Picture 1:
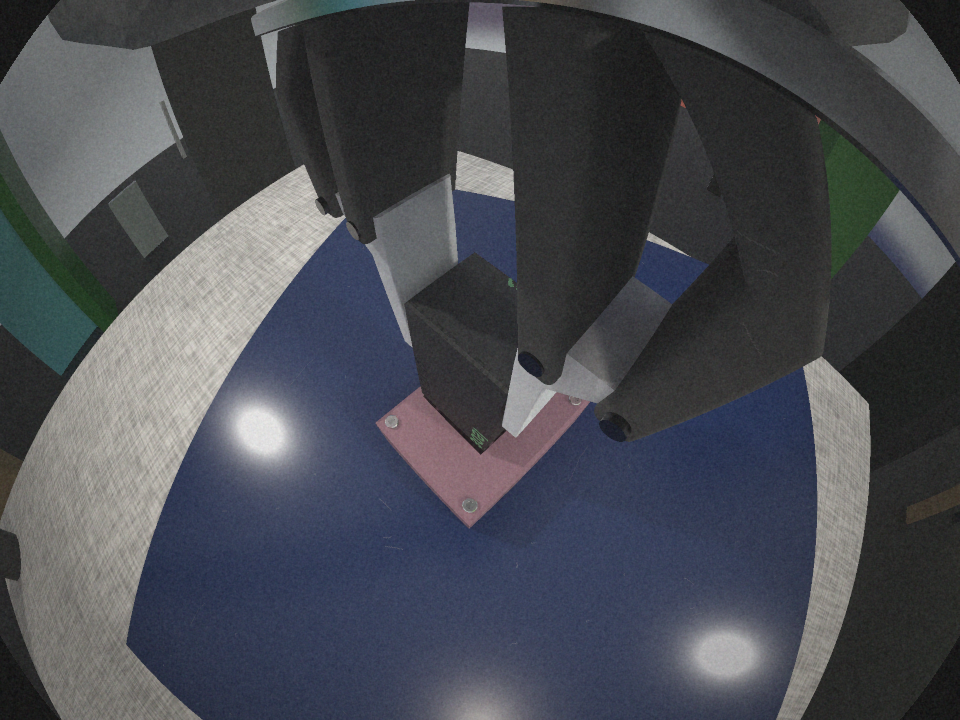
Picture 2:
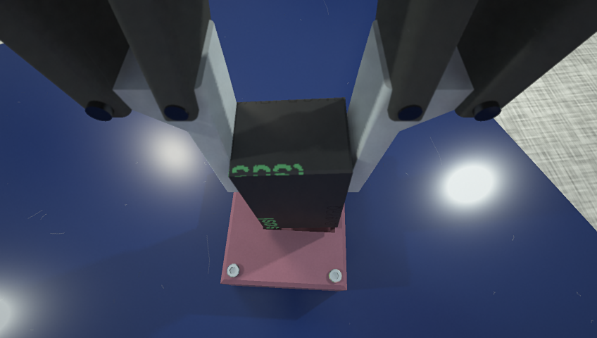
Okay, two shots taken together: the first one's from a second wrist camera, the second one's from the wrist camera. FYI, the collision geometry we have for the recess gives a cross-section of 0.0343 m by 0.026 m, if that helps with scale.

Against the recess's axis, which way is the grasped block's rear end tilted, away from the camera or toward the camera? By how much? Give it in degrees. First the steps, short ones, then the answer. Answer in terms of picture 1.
Tip at (474, 400)
50 mm back along its center line: (485, 336)
If it were straight, that would be at (478, 326)
The difference has a component of 9.1 px toward the camera
At about 3.01 px/mm, that's 9.1 / 3.01 = 3.0 mm
Its rear end leans asin(3.0 / 50) = 3° that way, so its tip points away from the camera
So: Toward, 3°
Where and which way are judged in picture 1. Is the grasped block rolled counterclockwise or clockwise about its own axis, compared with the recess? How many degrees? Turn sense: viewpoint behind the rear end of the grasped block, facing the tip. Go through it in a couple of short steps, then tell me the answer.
Across its tip, its midline runs from (445, 374) to (504, 427)
Matched to the recess, that would run from (447, 373) to (502, 428)
So it's rolled about 3° counterclockwise
So: Counterclockwise, 3°
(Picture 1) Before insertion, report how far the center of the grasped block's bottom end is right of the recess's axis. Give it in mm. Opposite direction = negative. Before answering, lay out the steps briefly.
Tip at (474, 400), recess at (474, 404)
Gap along the axis ≈ 4.1 mm
Pushed straight in, it lands at (473, 404)
Its miss has a component of 0.2 px left
Scale that way ≈ 2.44 px/mm
Offset = 0.2 / 2.44 = 0.1 mm
So: -0.1
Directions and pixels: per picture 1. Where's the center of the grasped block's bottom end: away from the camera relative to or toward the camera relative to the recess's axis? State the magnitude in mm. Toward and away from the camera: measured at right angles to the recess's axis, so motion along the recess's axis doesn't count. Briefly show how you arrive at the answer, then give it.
Picture 1: tip at (474, 400), recess at (474, 404)
Picture 2: tip at (300, 202), recess at (300, 204)
Let g be the gap along the axis, d the offset away from picture 1's camera, and s the offset to the right in picture 1
s ≈ -0.1 mm
In picture 1 it looks 1.6 mm out along the axis: 0.39 g + 0.92 d = 1.6
In picture 2 it looks 1.2 mm out along the axis: 0.29 g - 0.68 d - 0.67 s = 1.2
Solving: g = 4.0 mm, d = 0.0 mm
So: 0.0 mm
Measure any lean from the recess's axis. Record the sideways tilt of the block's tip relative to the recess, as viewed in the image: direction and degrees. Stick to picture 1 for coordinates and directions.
Left, 2°
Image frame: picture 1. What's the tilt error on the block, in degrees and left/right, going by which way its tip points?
2° left
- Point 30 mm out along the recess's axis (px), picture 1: (476, 369)
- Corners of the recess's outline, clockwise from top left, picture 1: (422, 396), (468, 359), (525, 411), (480, 454)
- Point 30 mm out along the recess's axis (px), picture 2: (301, 182)
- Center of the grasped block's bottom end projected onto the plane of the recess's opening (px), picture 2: (300, 204)
